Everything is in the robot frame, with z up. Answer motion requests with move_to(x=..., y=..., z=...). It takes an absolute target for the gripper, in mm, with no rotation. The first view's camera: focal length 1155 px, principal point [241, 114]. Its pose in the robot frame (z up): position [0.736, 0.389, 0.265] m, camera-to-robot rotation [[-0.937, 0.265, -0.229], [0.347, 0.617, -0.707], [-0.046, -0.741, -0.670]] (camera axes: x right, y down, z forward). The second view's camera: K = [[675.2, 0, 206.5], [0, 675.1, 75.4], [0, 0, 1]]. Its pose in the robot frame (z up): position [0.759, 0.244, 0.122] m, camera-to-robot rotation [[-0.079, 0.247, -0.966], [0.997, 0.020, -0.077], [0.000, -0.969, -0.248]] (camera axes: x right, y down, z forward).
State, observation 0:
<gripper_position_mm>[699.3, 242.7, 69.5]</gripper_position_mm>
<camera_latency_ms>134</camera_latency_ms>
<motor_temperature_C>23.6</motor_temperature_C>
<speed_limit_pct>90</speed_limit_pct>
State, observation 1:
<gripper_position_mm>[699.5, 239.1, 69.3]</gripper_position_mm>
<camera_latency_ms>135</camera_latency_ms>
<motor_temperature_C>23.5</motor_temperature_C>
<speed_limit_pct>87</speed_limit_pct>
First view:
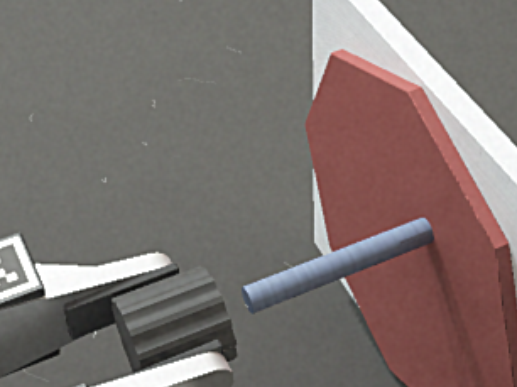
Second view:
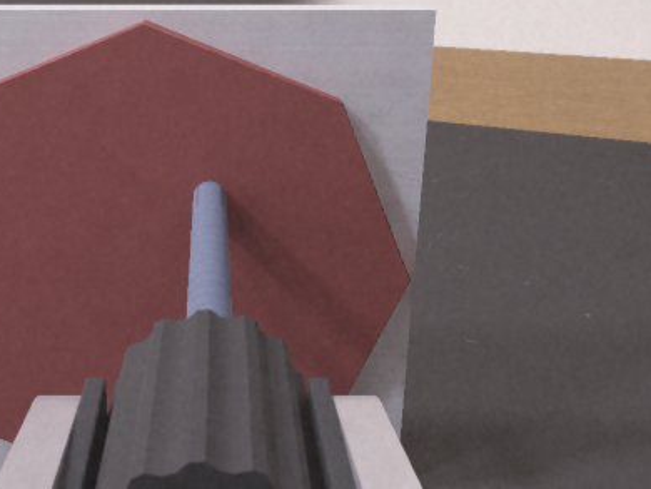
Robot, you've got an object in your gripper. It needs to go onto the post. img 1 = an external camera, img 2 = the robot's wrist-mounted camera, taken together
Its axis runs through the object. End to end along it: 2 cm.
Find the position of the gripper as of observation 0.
[699.3, 242.7, 69.5]
